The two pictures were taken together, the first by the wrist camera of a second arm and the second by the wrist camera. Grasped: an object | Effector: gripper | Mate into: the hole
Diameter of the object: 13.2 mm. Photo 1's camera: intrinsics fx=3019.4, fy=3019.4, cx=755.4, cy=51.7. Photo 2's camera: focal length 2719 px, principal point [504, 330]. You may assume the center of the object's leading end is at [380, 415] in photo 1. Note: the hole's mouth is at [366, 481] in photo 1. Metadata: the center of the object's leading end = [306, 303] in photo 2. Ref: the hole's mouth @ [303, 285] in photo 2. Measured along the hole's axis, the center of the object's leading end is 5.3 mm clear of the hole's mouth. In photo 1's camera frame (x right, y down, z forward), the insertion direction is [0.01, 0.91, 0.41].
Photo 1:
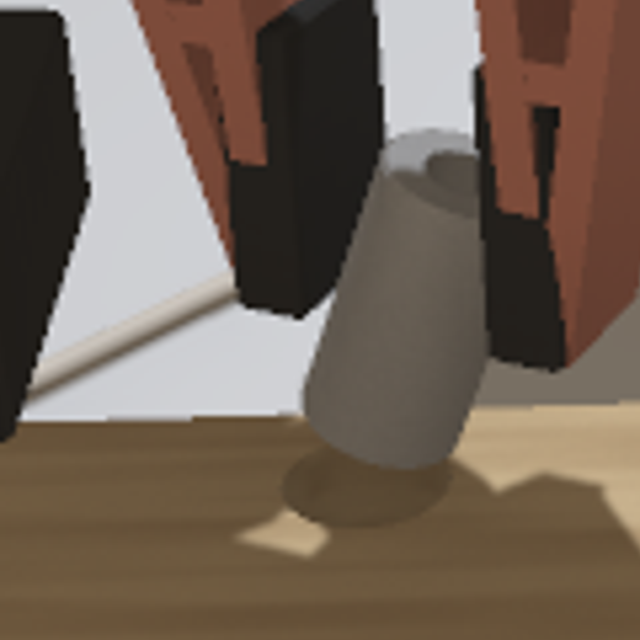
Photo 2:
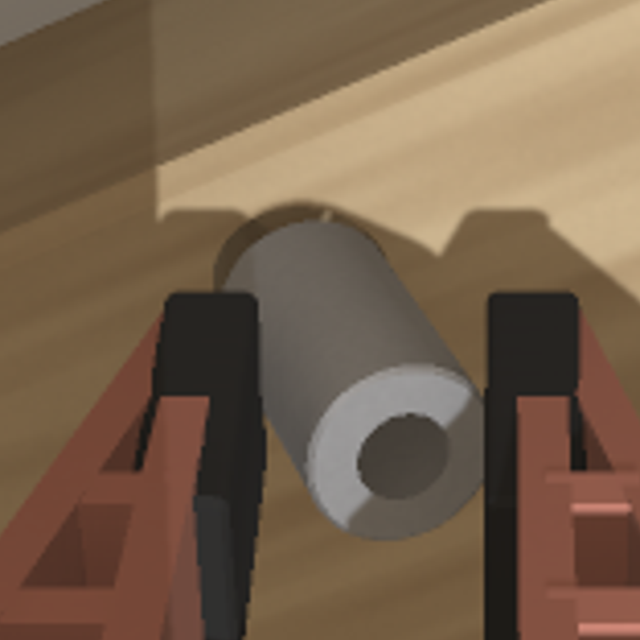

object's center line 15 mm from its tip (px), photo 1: [433, 263]
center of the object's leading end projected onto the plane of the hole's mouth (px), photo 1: [385, 472]
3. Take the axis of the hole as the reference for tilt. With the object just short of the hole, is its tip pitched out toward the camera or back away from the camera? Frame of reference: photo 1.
Back away from the camera
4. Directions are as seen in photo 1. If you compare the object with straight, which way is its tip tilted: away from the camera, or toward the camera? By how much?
Away from the camera, 6 degrees
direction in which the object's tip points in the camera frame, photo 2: [-0.33, -0.44, 0.83]
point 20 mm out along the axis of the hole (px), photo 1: [349, 261]
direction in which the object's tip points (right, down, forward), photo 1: [-0.33, 0.84, 0.44]
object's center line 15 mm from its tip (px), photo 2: [366, 397]
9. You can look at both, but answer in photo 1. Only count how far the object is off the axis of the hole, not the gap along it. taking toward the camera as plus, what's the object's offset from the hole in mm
-1.2 mm
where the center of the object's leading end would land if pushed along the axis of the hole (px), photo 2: [311, 265]
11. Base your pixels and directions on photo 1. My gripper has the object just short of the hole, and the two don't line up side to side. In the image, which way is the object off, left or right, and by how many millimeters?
Right, 1.5 mm
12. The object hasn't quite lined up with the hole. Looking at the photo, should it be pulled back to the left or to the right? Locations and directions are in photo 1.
It should be pulled back to the left.
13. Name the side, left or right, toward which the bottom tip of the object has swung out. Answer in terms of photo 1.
left
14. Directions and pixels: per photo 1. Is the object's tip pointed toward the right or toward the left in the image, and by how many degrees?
Toward the left, 19°
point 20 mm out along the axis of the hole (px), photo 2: [285, 439]
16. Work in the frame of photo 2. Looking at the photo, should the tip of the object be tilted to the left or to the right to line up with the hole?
To the right.
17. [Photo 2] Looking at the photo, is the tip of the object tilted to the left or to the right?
To the left.
